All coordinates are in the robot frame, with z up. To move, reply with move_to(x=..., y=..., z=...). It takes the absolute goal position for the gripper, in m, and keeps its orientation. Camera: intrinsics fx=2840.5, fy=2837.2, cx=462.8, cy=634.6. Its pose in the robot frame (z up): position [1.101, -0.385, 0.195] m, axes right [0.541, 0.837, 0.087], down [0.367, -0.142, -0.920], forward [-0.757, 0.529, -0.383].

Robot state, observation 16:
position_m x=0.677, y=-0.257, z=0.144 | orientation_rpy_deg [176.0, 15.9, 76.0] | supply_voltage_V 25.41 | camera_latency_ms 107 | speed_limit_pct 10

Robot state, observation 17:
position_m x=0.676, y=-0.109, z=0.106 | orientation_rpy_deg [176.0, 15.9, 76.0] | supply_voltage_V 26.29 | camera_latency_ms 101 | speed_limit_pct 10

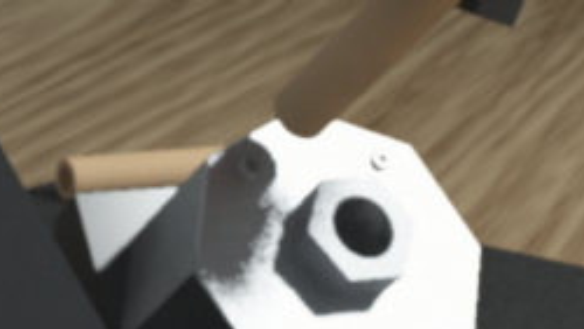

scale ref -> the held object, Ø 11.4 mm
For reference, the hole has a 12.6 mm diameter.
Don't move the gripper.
move_to(x=0.676, y=-0.109, z=0.106)

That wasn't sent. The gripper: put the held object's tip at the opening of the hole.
move_to(x=0.689, y=-0.101, z=0.086)

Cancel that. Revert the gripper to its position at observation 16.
move_to(x=0.677, y=-0.257, z=0.144)
